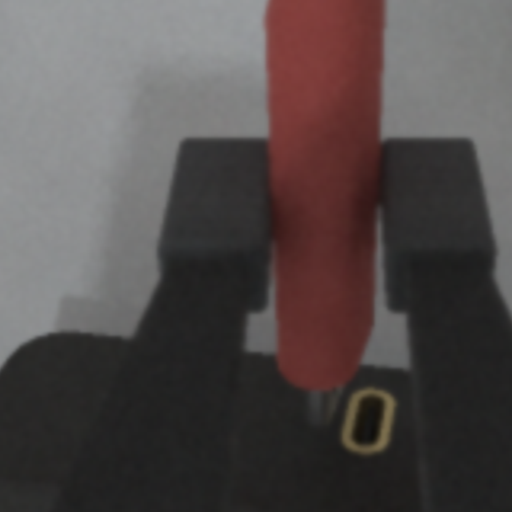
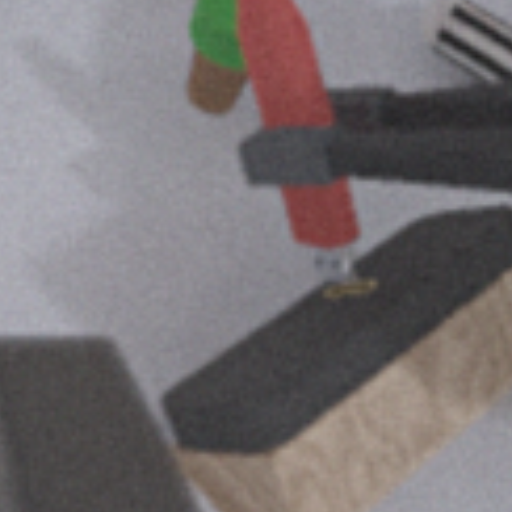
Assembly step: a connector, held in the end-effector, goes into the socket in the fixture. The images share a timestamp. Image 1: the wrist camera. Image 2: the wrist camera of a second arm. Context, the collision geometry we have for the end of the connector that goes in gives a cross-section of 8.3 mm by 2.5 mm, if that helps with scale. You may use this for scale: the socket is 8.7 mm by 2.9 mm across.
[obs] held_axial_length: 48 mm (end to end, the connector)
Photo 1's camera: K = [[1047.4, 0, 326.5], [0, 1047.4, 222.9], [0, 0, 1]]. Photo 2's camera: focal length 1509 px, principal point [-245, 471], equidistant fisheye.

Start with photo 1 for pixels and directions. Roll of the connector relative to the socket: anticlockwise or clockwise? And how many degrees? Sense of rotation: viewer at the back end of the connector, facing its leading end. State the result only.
Clockwise, 7°
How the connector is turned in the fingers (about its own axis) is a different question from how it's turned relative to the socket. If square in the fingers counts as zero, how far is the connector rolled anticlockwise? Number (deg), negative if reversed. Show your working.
Across its leading end, its midline runs from [314, 395] to [339, 400]
Square in the fingers, that would run from [314, 397] to [339, 397]
So it's rolled about 16° clockwise
Final answer: -16
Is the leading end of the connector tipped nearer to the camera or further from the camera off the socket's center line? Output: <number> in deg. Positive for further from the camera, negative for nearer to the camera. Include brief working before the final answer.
If it were straight, the connector would be seen about 54° from end-on
It's seen about 44° from end-on
Its back end leans 54 - 44 = 10° nearer to the camera, so its leading end points further from the camera
Final answer: 10
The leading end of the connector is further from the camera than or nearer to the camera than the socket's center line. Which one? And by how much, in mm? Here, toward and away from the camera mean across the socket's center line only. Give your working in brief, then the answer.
Photo 1: leading end at [327, 397], socket at [368, 420]
Photo 2: leading end at [336, 278], socket at [350, 288]
Let g be the gap along the axis, d the offset away from photo 1's camera, and s the offset to the right in photo 1
s ≈ -4.2 mm
In photo 1 it looks 1.9 mm out along the axis: 0.79 g + 0.61 d + 0.02 s = 1.9
In photo 2 it looks -1.5 mm across the axis (right is positive): -0.77 d + 0.63 s = -1.5
Solving: g = 3.7 mm, d = -1.5 mm
Final answer: Nearer, 1.5 mm
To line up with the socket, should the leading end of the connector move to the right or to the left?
Right
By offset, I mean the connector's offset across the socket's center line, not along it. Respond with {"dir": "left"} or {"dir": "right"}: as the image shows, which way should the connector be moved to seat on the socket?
{"dir": "right"}
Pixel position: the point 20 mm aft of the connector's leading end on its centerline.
[327, 234]
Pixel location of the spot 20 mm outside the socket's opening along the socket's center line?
[377, 244]
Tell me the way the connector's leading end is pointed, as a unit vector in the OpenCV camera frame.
[0.00, 0.80, 0.59]
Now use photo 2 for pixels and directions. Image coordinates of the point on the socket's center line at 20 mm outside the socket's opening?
[307, 175]
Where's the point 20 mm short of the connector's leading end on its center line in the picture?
[308, 161]
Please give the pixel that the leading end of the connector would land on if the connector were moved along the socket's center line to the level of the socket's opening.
[344, 299]
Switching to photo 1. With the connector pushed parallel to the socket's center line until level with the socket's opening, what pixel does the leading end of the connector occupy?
[326, 427]
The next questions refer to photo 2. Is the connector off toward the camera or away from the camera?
toward the camera
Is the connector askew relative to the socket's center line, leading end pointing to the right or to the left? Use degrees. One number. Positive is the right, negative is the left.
-7
